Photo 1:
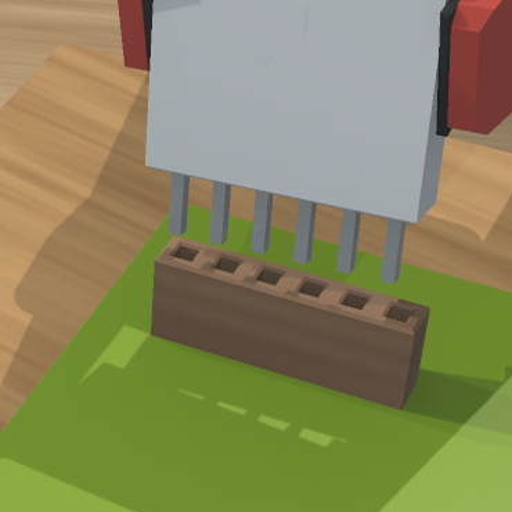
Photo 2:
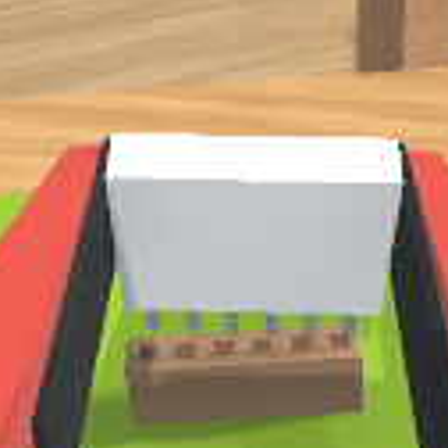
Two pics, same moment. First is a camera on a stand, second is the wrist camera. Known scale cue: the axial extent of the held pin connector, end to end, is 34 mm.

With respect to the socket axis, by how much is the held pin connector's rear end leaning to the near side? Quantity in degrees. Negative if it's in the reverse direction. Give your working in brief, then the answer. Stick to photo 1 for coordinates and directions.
Lower end at (280, 255)
20 mm back along its center line: (296, 82)
If it were straight, that would be at (297, 99)
The difference has a component of 20.7 px to the far side
At about 5.13 px/mm, that's 20.7 / 5.13 = 4.0 mm
Its rear end leans asin(4.0 / 20) = 12° that way, so its lower end points to the near side
Answer: -12

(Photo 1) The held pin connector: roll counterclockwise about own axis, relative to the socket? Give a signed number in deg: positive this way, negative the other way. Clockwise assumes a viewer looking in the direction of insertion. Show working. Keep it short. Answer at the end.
Across its lower end, its midline runs from (171, 230) to (396, 281)
Matched to the socket, that would run from (169, 232) to (397, 279)
So it's rolled about 2° clockwise
Answer: -2

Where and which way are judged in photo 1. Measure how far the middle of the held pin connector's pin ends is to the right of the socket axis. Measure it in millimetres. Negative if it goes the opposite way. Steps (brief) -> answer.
Lower end at (280, 255), socket at (290, 281)
Gap along the axis ≈ 3.2 mm
Pushed straight in, it lands at (278, 278)
Its miss has a component of 12.5 px left
Scale that way ≈ 8.99 px/mm
Offset = 12.5 / 8.99 = 1.4 mm
Answer: -1.4

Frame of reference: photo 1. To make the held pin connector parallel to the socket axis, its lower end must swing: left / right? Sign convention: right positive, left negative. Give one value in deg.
-1
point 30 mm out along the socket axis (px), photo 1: (317, 44)
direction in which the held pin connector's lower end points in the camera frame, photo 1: [0.01, 0.84, 0.55]
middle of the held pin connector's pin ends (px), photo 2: (251, 327)
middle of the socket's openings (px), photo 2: (242, 345)
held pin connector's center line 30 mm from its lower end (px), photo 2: (253, 180)
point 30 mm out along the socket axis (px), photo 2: (222, 167)
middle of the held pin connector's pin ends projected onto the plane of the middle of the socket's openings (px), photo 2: (252, 344)

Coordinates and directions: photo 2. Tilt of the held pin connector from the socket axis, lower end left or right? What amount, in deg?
left, 4 degrees

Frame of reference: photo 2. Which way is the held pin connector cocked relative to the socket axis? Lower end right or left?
left
